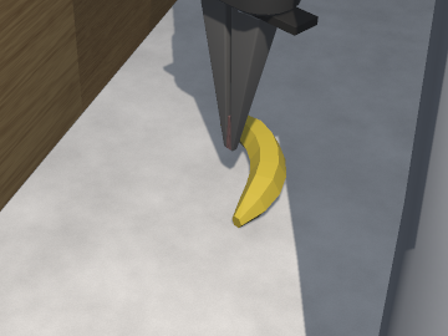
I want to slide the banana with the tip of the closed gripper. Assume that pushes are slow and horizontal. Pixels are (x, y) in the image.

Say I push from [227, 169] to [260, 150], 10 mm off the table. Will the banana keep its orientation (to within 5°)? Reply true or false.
false
